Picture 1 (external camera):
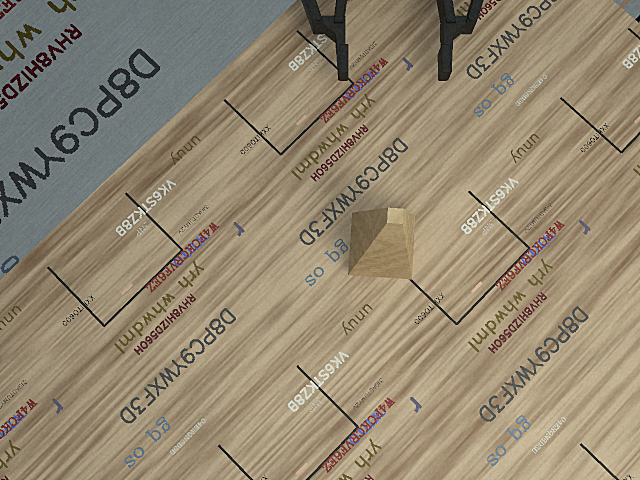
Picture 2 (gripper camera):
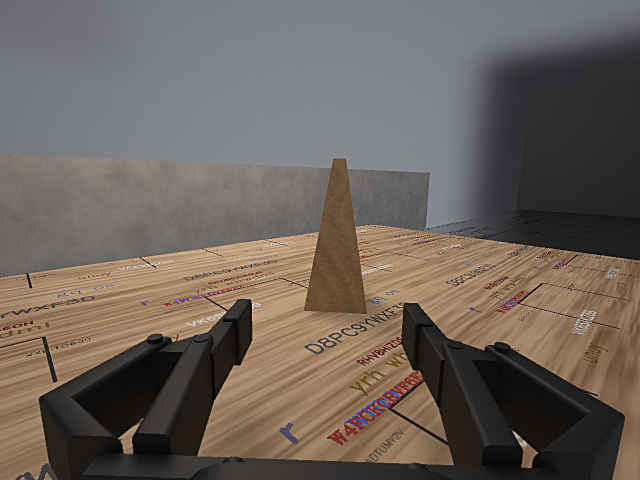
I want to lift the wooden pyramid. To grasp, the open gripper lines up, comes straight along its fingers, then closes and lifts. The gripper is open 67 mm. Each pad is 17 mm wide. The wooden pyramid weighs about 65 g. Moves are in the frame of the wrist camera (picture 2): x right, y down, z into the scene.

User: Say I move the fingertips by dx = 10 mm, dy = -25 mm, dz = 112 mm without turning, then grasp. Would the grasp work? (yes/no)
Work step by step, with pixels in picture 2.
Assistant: Open fingertips: (294, 254) and (379, 255)
Their height above the table: 40 mm
Way in: clear.
The fingers overlap it by 14 mm from their tips.
Width at the pads: 37 mm
Once gripped, the pads press on it about 10° from head-on.
Weight: about 65 g
Center of mass: (337, 259)
The pads can hold that.
Answer: yes

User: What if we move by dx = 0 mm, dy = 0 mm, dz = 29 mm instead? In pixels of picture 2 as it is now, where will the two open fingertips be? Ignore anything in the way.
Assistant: (263, 306) and (388, 309)

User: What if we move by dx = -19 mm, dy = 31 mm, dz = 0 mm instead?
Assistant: (209, 387) and (358, 392)

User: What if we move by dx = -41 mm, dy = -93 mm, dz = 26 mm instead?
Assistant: (185, 132) and (311, 133)

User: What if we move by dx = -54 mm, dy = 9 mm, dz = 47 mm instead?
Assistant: (178, 315) and (290, 318)

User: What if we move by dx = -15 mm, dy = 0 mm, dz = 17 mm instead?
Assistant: (229, 311) and (362, 314)

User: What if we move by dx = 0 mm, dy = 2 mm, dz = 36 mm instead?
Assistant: (265, 307) and (385, 310)

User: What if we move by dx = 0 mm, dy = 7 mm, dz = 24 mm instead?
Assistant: (261, 322) and (390, 325)

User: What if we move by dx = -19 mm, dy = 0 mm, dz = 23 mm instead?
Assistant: (225, 309) and (354, 312)
